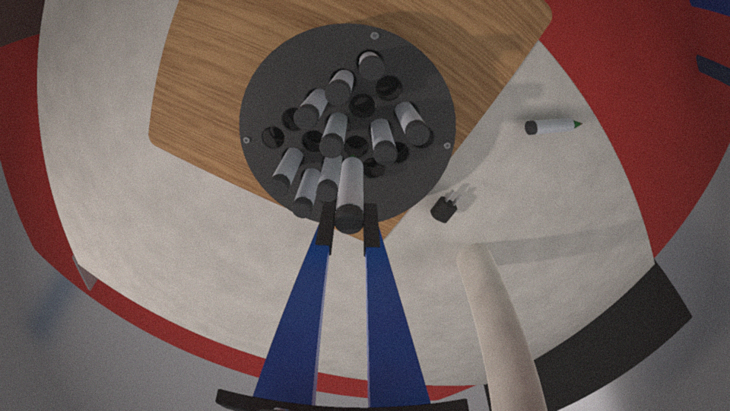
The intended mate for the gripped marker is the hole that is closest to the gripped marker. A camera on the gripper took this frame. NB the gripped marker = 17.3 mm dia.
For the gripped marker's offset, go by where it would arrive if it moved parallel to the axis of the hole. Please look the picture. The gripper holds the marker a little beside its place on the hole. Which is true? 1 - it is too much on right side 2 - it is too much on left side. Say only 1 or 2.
2

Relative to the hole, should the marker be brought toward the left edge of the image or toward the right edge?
It should be brought toward the right edge.

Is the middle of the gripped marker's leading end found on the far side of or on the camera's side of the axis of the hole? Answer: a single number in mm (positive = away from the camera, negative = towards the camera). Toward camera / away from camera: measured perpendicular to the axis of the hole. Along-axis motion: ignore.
+1.4
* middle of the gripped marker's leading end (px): (353, 154)
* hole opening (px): (355, 147)
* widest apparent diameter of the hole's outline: 24 px
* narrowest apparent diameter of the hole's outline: 22 px
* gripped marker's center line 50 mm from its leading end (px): (351, 183)
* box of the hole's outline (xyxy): [343, 135, 368, 158]
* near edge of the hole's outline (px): (356, 135)
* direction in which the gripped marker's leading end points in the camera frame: [-0.01, -0.58, 0.81]
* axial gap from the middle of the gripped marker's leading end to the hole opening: 14.2 mm
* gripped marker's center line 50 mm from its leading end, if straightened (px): (351, 183)
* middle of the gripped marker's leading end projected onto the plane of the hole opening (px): (353, 148)
